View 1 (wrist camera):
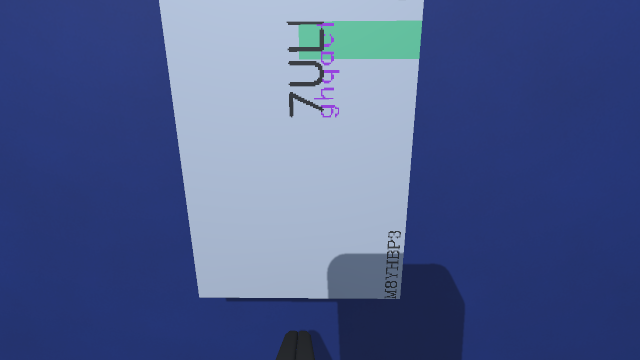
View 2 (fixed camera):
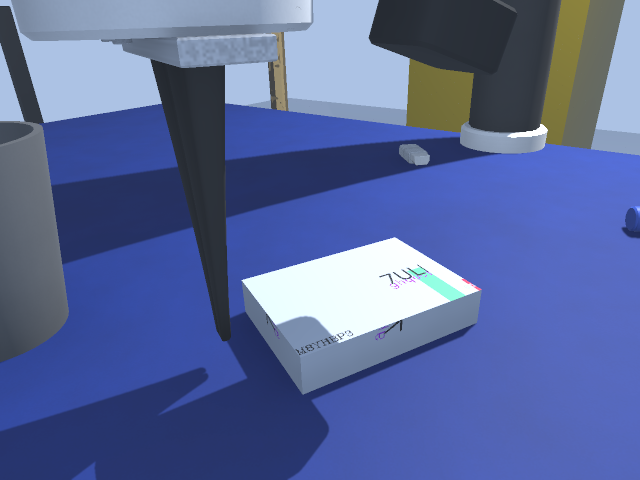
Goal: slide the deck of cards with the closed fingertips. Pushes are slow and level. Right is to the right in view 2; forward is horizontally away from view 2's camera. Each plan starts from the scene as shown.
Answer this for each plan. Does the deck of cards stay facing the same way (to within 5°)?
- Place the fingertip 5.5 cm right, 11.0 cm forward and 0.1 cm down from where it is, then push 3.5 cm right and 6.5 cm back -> No.
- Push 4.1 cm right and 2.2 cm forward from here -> Yes.
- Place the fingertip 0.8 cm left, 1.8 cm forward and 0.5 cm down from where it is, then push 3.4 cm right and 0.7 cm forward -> Yes.
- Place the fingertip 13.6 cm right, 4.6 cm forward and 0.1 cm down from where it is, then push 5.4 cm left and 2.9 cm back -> No.
